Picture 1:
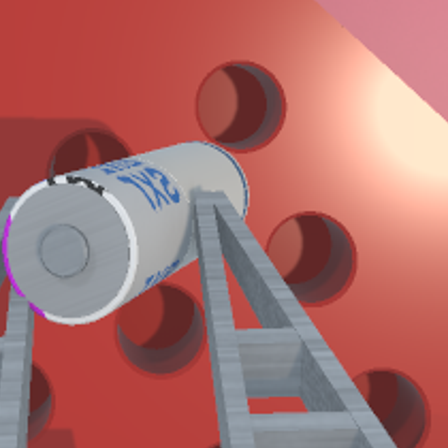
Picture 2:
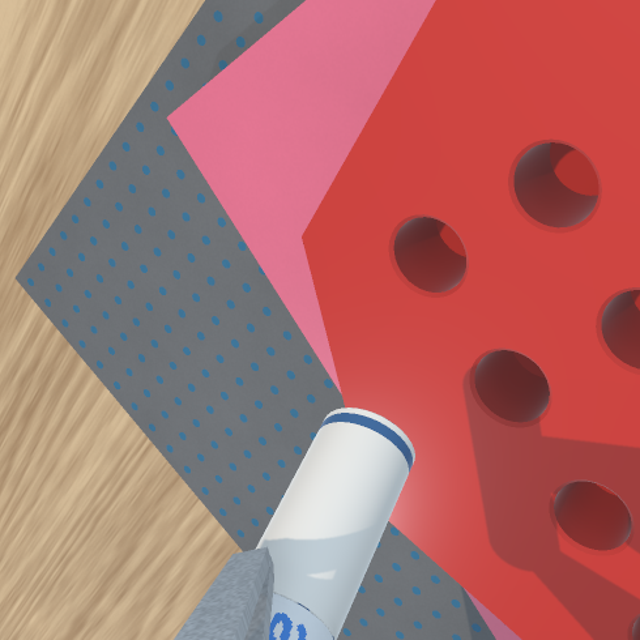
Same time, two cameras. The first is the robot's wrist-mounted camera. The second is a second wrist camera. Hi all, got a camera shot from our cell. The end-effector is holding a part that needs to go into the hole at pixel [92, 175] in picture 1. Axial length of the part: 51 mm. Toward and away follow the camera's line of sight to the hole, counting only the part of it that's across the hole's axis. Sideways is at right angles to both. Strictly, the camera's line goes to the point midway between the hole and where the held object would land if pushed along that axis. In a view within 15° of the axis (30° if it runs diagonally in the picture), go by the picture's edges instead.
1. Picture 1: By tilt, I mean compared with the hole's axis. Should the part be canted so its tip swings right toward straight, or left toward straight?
Left

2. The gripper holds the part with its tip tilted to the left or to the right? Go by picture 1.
The tip is tilted to the right.

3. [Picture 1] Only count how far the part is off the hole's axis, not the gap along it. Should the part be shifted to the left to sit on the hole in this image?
Yes

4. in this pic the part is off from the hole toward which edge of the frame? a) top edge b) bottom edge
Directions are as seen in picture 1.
a

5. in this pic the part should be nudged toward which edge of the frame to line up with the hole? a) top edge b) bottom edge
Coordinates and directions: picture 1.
b
